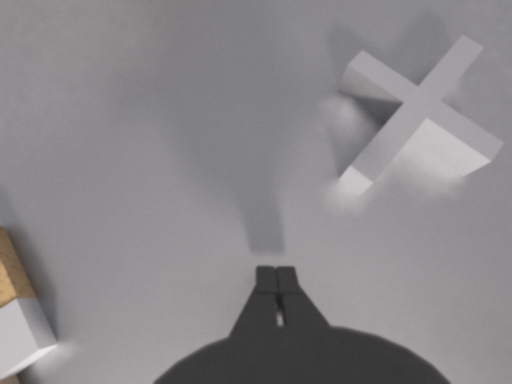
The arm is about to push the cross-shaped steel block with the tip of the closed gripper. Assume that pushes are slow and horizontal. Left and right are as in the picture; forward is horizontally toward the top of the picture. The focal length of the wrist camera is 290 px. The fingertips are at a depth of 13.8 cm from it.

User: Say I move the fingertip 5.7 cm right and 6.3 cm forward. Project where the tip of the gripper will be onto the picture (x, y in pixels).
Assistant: [377, 156]

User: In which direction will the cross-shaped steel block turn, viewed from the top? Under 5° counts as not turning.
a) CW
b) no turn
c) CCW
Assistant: b
